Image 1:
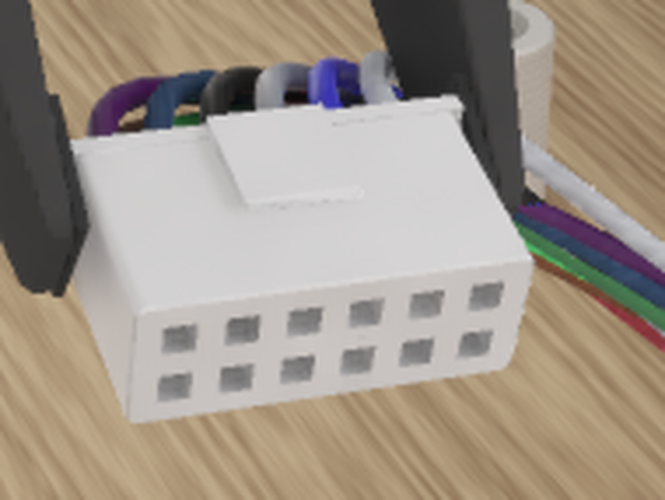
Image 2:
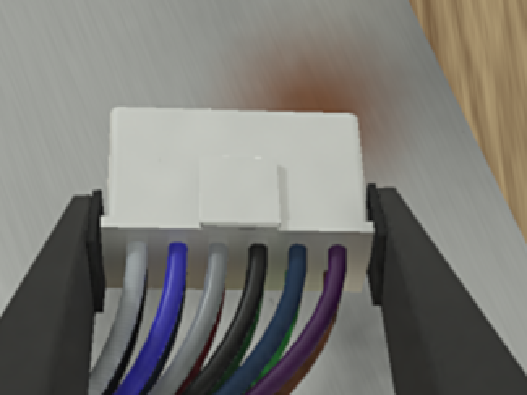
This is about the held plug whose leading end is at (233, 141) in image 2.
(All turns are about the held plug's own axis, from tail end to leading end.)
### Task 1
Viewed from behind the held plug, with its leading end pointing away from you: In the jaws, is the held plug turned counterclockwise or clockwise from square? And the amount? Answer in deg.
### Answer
Clockwise, 4°
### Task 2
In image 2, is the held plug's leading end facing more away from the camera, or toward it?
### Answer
Away
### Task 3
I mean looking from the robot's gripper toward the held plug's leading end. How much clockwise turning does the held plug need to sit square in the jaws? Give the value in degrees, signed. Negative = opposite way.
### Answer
-4
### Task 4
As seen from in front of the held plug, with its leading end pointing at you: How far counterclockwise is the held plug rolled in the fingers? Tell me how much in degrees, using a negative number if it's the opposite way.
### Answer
4
